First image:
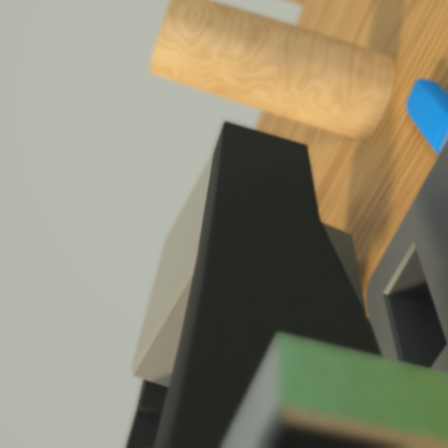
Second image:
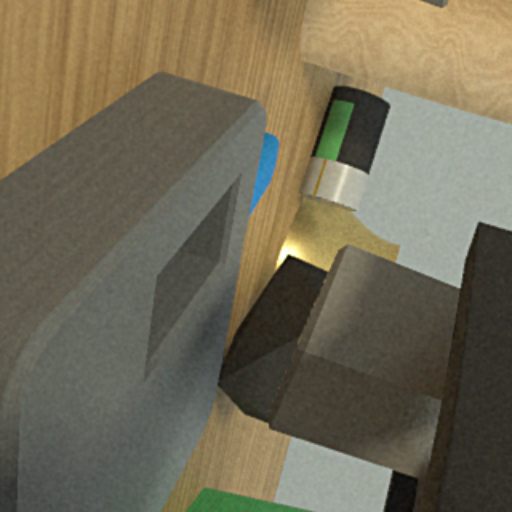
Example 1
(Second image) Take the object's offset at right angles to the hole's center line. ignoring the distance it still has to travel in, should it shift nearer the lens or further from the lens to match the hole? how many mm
further from the lens, 1.2 mm
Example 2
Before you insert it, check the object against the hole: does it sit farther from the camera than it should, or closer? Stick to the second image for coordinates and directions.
Closer
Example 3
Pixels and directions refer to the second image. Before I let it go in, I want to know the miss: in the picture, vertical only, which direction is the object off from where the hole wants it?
Down
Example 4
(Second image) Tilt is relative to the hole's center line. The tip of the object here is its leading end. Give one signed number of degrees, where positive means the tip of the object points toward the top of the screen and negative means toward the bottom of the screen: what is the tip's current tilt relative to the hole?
6
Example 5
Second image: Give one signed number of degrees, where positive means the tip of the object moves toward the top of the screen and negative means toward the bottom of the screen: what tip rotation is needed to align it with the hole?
-6
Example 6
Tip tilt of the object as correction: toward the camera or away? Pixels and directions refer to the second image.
As correction, the tip should be tilted 6° away from the camera.
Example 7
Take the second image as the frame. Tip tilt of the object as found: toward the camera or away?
As found, the tip is tilted 6° toward the camera.
